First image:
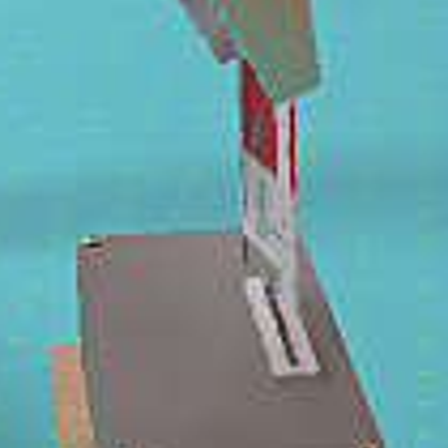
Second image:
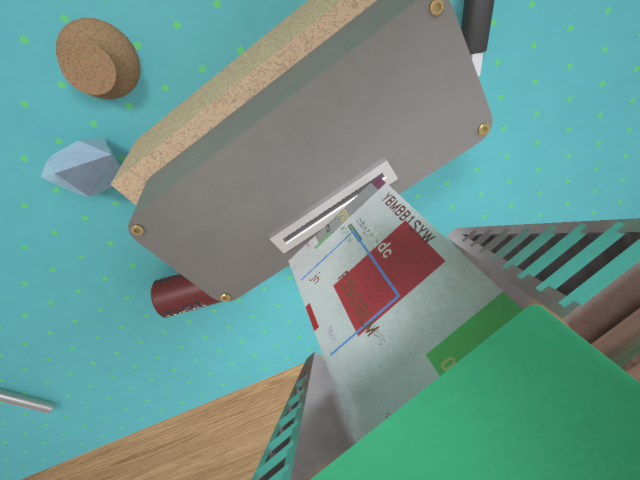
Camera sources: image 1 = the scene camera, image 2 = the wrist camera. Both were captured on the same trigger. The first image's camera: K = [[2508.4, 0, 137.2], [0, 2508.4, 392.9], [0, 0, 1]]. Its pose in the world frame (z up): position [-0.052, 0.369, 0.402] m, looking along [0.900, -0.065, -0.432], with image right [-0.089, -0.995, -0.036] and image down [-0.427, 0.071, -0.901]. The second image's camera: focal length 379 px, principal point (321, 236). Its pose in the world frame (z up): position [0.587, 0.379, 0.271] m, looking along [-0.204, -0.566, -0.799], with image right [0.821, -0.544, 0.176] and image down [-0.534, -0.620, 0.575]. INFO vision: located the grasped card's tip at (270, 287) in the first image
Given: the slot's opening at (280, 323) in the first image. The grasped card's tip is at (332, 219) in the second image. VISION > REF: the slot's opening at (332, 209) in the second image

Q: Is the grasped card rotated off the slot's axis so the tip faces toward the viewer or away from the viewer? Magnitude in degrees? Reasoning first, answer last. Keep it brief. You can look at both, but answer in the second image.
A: If it were straight, the grasped card would be seen about 35° from end-on
It's seen about 34° from end-on
Its tail end leans 35 - 34 = 1° toward the viewer, so its tip points away from the viewer
Answer: 1° away
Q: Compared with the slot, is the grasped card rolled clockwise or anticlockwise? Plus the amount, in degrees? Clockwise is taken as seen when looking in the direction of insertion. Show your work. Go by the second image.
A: Across its tip, its midline runs from (291, 259) to (376, 178)
Matched to the slot, that would run from (286, 255) to (380, 183)
So it's rolled about 7° anticlockwise
Answer: 7° anticlockwise
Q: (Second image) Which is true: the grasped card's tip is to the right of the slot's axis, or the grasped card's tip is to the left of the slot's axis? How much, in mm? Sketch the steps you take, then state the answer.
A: Tip at (332, 219), slot at (332, 209)
Gap along the axis ≈ 11.1 mm
Pushed straight in, it lands at (327, 206)
Its miss has a component of 3.5 px to the left
Scale that way ≈ 2.18 px/mm
Offset = 3.5 / 2.18 = 1.6 mm
Answer: 1.6 mm left
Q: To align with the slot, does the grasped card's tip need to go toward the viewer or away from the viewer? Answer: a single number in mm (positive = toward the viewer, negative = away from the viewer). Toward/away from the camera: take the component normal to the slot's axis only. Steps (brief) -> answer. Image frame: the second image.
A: The second image: tip at (332, 219), slot at (332, 209)
The first image: tip at (270, 287), slot at (280, 323)
Let g be the gap along the axis, d the offset away from the second image's camera, and s the offset to the right in the second image
s ≈ -1.6 mm
In the second image it looks 4.1 mm out along the axis: 0.55 g + 0.83 d + 0.01 s = 4.1
In the first image it looks 9.6 mm out along the axis: 0.91 g - 0.05 d + 0.4 s = 9.6
Solving: g = 11.1 mm, d = -2.4 mm
Answer: -2.4
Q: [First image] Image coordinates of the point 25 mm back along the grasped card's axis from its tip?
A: (267, 196)
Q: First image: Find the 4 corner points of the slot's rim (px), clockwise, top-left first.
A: (262, 283), (271, 283), (300, 366), (291, 366)
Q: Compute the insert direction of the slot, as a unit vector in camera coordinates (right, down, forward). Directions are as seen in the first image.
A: [0.04, 0.90, 0.43]
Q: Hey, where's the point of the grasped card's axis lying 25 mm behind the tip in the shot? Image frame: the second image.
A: (352, 250)
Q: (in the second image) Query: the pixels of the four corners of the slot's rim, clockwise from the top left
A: (282, 240), (382, 173), (385, 177), (285, 243)
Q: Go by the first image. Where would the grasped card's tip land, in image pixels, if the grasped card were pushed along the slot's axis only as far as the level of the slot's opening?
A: (271, 325)
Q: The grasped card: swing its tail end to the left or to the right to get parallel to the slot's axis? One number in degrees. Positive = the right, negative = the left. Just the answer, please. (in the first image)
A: 1
